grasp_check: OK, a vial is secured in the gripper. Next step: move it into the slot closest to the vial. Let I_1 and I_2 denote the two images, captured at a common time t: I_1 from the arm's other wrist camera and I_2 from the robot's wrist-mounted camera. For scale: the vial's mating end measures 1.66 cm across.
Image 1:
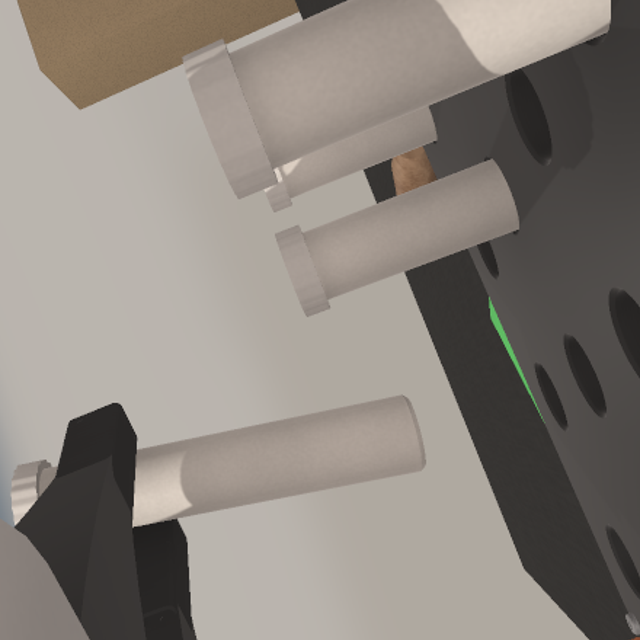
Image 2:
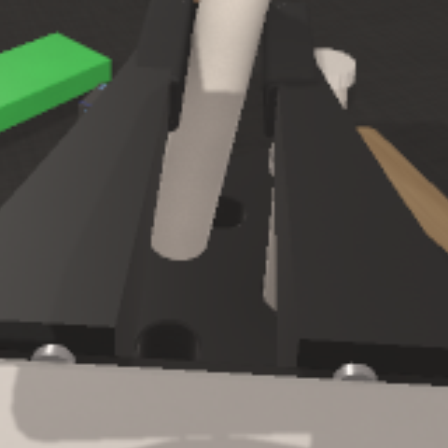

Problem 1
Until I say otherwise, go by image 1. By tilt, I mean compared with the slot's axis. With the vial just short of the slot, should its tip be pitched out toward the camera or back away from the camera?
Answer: Out toward the camera
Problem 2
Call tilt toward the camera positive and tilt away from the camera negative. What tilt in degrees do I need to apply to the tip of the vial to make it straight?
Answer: +6°
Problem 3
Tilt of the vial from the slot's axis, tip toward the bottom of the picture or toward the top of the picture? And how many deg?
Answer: 7° down
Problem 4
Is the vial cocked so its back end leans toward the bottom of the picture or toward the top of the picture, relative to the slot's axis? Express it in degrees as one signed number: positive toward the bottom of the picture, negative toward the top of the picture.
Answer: -7
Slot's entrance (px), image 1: (584, 375)
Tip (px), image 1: (415, 431)
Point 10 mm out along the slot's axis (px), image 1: (535, 391)
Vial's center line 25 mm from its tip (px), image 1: (300, 454)
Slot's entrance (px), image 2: (168, 345)
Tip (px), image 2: (176, 239)
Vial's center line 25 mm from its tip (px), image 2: (195, 160)
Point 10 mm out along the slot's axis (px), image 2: (170, 315)
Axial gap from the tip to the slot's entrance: 35.7 mm
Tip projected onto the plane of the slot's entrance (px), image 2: (169, 349)
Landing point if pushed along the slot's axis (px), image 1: (585, 376)
